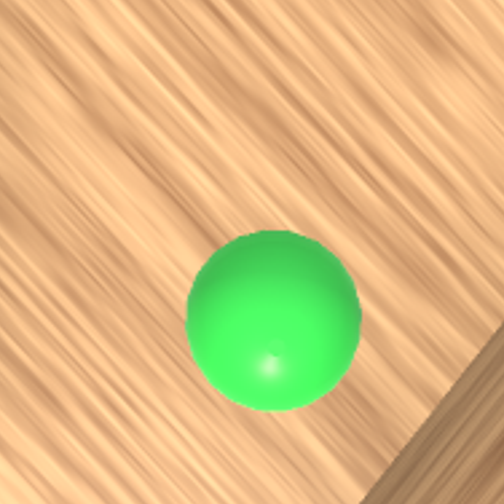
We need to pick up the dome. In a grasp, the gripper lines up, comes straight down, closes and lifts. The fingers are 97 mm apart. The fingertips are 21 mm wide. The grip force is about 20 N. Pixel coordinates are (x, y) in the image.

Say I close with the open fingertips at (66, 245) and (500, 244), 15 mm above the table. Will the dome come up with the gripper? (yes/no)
no
